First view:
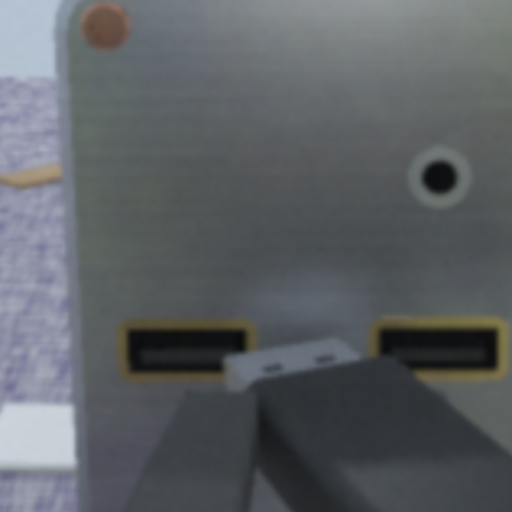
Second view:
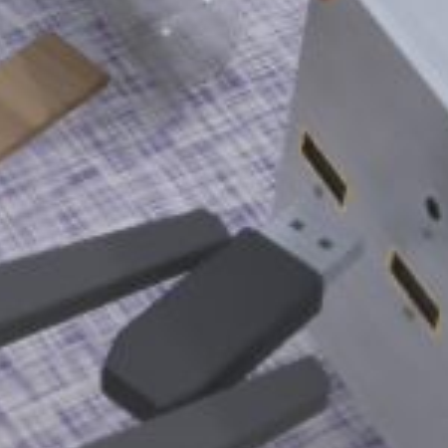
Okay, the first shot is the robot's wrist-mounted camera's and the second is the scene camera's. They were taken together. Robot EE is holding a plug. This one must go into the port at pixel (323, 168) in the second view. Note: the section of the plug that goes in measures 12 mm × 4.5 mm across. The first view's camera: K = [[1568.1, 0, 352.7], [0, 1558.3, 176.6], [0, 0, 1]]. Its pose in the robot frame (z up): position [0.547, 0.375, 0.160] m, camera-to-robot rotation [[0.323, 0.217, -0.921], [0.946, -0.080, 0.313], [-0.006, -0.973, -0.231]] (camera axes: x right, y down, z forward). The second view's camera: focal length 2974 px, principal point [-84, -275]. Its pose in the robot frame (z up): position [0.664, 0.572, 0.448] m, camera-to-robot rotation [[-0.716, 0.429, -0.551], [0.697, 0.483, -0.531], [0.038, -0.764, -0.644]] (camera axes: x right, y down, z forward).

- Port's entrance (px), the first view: [187, 350]
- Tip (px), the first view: [282, 367]
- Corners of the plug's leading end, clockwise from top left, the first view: [223, 356], [338, 336], [340, 378], [226, 399]
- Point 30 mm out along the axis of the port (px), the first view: [149, 471]
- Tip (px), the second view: [333, 224]
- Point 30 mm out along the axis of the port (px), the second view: [151, 229]
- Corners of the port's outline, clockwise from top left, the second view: [304, 130], [347, 186], [343, 207], [301, 151]
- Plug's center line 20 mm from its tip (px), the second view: [249, 297]
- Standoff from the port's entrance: 4 mm
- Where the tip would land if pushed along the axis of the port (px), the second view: [357, 216]
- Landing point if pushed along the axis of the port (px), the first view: [284, 352]

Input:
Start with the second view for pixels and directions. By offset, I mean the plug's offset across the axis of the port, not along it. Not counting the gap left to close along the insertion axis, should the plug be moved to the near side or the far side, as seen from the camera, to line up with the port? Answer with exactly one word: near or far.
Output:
far

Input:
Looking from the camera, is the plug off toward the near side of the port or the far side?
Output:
Near side

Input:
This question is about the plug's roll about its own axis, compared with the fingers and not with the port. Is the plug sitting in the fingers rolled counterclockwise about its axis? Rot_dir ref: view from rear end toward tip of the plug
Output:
Yes

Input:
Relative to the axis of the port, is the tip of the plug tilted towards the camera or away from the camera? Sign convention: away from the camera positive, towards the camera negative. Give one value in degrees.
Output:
13

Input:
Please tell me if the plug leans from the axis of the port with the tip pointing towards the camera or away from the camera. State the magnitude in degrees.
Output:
13° away

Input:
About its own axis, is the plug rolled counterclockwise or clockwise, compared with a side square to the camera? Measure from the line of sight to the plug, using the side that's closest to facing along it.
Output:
Counterclockwise

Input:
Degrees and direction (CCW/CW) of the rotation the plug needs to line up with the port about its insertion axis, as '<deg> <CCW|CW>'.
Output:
3 CW

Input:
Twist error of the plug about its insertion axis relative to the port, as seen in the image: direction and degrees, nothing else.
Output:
counterclockwise 3°

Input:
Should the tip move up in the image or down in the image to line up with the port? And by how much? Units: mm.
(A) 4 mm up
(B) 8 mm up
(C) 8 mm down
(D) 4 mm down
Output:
B

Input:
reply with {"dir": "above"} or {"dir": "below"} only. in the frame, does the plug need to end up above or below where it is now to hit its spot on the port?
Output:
{"dir": "above"}

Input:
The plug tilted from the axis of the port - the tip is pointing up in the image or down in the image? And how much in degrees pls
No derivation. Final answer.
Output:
16° up
